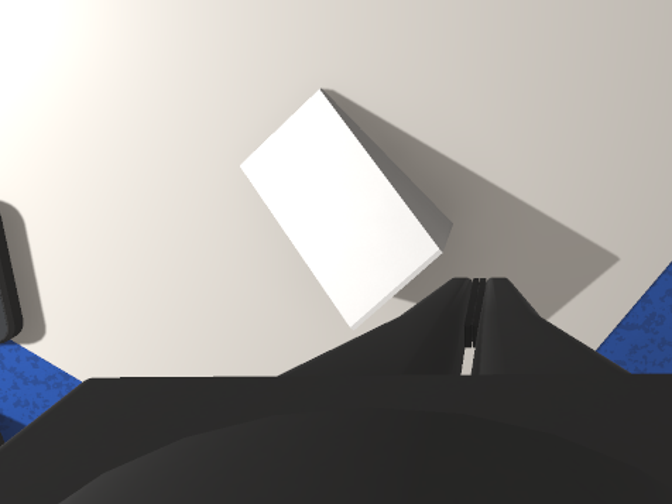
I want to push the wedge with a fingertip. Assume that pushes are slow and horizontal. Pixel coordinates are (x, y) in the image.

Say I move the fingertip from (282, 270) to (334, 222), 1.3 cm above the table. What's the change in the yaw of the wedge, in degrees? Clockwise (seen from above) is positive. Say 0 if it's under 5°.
8
